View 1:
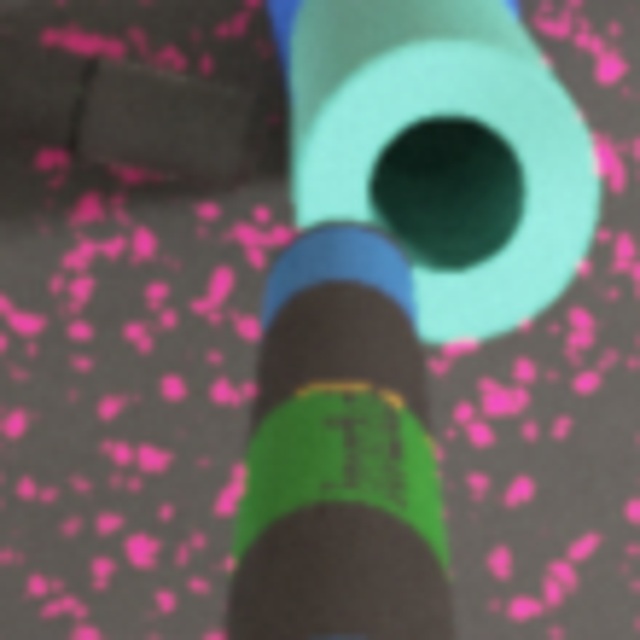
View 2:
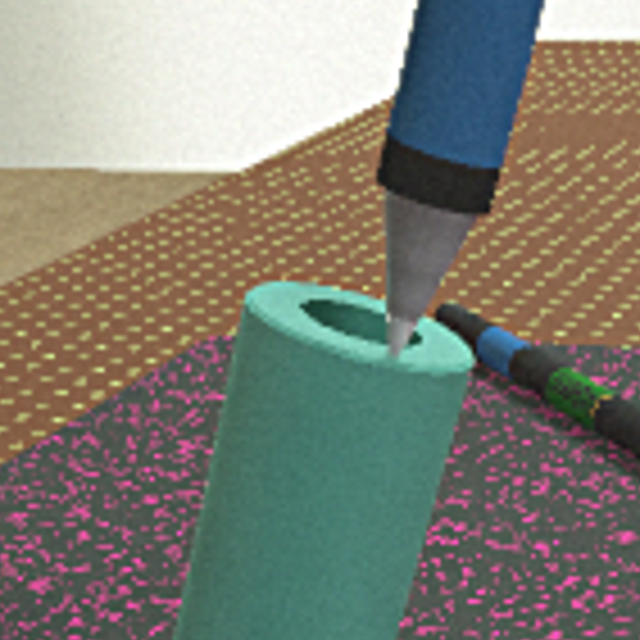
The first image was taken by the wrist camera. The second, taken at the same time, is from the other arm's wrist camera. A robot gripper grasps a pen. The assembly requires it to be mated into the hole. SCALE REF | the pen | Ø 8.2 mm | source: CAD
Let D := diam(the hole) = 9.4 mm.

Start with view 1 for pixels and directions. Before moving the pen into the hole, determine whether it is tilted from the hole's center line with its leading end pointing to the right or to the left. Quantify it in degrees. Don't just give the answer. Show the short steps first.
Leading end at (341, 259)
50 mm back along its center line: (340, 435)
If it were straight, that would be at (359, 440)
The difference has a component of 18.6 px to the left
At about 22.5 px/mm, that's 18.6 / 22.5 = 0.8 mm
Its tail end leans asin(0.8 / 50) = 1° that way, so its leading end points to the right
Answer: 1 degree right
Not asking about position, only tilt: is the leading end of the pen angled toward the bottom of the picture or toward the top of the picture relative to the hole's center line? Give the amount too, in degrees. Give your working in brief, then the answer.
Leading end at (341, 259)
50 mm back along its center line: (340, 435)
If it were straight, that would be at (359, 440)
The difference has a component of 5.2 px toward the top of the picture
At about 22.0 px/mm, that's 5.2 / 22.0 = 0.2 mm
Its tail end leans asin(0.2 / 50) = 0° that way
Answer: 0 degrees
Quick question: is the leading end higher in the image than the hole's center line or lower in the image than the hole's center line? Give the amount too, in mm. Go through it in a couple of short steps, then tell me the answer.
Leading end at (341, 259), hole at (446, 193)
Gap along the axis ≈ 0.2 mm
Pushed straight in, it lands at (341, 258)
Its miss has a component of 64.9 px toward the bottom of the picture
Scale that way ≈ 17.11 px/mm
Offset = 64.9 / 17.11 = 3.8 mm
Answer: 3.8 mm lower
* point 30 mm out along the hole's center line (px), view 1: (473, 280)
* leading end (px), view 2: (393, 354)
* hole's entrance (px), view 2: (362, 322)
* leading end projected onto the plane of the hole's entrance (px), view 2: (393, 356)
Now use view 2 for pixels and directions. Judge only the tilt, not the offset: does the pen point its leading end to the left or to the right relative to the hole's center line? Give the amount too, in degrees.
0 degrees
